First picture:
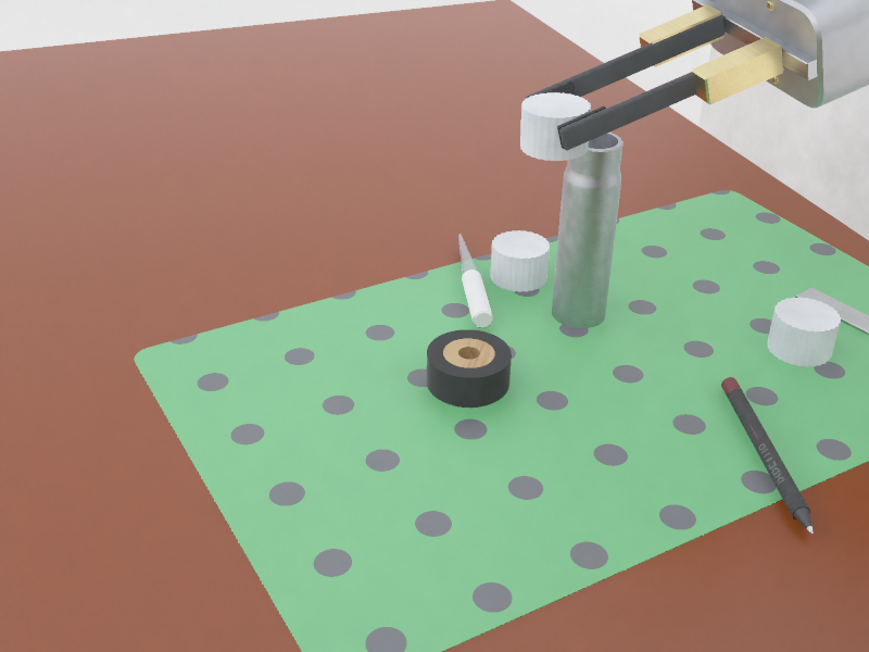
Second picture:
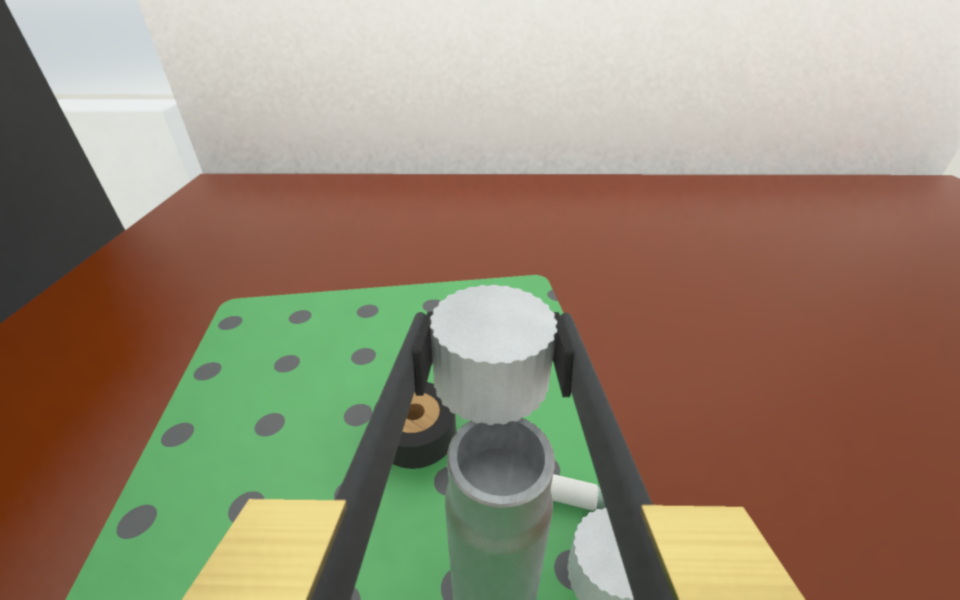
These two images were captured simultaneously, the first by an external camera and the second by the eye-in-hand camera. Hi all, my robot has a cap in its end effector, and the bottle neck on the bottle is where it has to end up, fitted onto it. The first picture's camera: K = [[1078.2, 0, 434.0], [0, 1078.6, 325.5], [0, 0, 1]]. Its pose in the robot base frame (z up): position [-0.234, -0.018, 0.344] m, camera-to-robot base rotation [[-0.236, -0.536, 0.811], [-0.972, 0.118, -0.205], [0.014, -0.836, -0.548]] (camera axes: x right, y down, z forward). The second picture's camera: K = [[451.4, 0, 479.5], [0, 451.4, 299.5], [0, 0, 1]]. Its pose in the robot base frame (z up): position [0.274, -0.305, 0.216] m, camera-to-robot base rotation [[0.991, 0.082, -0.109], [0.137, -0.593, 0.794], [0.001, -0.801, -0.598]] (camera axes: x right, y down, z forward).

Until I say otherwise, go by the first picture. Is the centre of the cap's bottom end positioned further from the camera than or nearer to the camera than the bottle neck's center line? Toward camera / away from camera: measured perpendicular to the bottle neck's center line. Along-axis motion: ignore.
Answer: nearer
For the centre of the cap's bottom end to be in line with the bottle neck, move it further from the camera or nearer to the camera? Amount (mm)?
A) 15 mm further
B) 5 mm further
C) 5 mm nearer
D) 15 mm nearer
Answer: A
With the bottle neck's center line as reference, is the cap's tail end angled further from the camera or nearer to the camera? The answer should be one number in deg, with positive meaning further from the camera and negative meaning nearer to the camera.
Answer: 0
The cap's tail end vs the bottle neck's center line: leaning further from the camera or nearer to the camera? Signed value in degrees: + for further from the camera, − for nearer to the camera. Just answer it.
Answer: 0
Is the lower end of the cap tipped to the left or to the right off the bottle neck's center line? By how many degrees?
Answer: right, 2°
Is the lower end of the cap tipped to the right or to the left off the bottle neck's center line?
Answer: right
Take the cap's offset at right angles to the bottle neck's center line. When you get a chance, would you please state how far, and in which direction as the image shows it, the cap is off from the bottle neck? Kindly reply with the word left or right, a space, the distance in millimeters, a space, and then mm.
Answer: left 22 mm
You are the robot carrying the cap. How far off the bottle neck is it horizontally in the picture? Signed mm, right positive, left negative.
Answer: -22 mm
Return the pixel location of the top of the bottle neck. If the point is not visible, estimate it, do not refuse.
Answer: [596, 139]
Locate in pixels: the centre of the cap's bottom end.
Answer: [554, 147]
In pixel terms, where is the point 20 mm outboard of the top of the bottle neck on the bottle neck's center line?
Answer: [600, 104]
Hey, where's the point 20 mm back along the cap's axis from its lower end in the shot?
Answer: [555, 111]
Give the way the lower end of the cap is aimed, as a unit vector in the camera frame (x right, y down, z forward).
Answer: [0.01, 0.84, 0.54]
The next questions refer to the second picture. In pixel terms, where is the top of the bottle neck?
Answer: [500, 454]
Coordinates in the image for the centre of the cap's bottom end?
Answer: [491, 378]
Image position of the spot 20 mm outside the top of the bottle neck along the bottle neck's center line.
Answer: [503, 404]
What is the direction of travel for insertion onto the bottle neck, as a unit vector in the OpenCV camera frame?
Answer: [0.00, 0.80, 0.60]
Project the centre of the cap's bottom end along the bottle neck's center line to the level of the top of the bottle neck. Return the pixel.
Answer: [491, 380]
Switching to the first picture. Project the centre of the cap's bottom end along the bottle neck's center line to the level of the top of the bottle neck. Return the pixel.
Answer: [553, 148]
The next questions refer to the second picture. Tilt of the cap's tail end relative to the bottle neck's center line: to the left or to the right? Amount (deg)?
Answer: right, 1°
